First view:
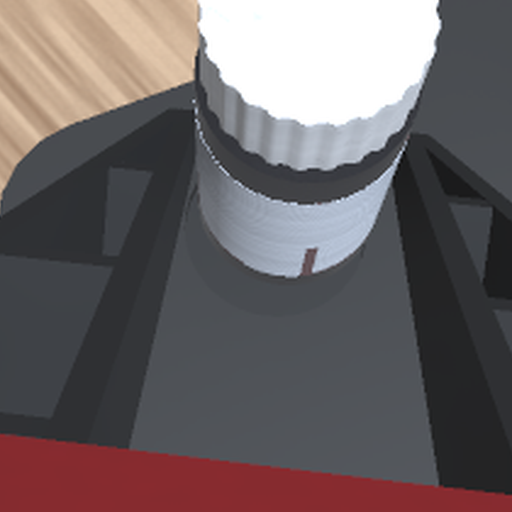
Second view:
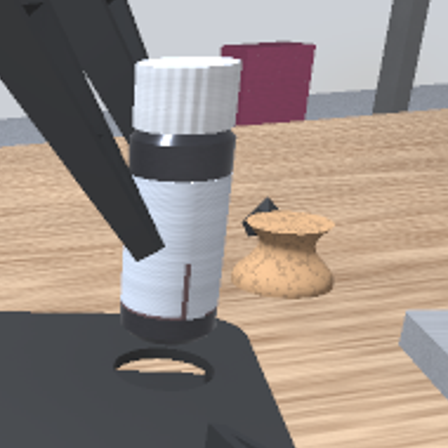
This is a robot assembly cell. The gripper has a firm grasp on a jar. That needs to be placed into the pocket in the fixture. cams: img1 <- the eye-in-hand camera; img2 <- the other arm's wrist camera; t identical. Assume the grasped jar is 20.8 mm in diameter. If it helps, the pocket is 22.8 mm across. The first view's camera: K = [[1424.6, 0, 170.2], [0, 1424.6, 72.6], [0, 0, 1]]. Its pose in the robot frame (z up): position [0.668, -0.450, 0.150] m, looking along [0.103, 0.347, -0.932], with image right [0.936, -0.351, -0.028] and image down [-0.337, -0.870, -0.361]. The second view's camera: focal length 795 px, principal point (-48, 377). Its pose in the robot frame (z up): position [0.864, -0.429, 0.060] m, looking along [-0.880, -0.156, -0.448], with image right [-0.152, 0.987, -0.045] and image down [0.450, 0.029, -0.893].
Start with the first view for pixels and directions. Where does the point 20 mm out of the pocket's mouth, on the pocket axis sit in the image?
(282, 180)
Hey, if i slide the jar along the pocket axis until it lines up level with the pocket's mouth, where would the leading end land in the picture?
(282, 225)
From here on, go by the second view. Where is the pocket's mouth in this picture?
(163, 368)
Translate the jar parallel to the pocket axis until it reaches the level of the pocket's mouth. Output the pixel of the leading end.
(162, 370)
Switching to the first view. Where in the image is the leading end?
(286, 202)
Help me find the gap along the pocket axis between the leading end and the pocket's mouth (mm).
10.2 mm
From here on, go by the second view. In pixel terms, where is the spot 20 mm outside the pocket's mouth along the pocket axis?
(169, 287)
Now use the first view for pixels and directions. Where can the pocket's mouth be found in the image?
(275, 226)
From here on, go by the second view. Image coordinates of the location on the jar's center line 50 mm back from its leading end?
(185, 97)
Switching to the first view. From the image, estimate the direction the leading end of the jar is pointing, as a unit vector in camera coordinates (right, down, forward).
[0.03, 0.36, 0.93]
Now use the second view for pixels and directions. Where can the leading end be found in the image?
(166, 329)
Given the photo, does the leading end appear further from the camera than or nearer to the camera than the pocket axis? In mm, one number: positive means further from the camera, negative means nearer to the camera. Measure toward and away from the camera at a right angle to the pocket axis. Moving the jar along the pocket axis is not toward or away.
-0.9
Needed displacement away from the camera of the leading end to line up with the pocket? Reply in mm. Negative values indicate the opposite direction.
+0.9
